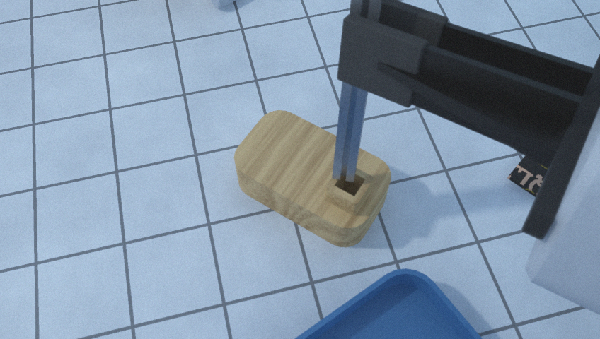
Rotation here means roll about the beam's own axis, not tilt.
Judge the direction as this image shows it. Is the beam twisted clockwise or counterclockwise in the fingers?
counterclockwise
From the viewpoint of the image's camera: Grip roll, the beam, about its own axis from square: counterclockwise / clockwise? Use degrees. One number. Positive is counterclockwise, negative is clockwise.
19.7
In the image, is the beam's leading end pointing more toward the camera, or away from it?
away
